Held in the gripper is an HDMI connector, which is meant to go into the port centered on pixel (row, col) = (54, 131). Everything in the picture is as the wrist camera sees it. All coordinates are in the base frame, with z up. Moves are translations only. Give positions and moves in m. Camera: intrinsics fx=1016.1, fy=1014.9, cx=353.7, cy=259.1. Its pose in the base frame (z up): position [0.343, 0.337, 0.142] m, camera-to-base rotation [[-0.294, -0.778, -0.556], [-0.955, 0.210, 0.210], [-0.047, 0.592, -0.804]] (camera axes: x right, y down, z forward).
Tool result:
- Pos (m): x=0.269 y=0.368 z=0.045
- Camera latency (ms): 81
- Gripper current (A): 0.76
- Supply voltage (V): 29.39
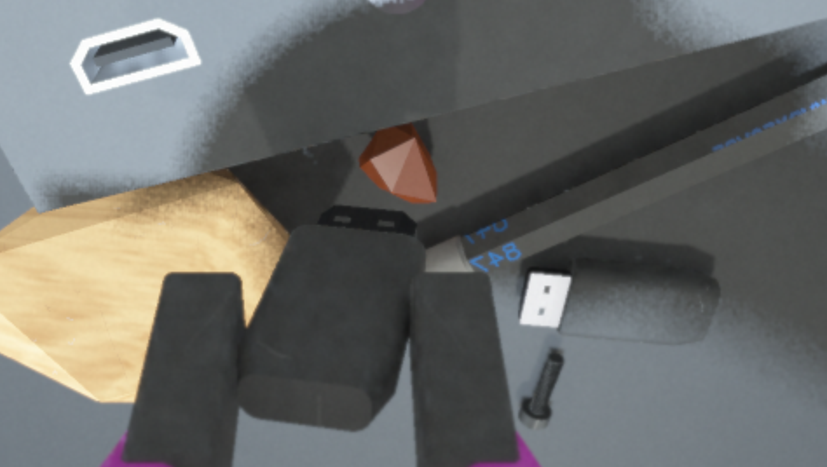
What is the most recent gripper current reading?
0.76 A
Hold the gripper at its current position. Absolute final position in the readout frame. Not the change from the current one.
x=0.269 y=0.368 z=0.045
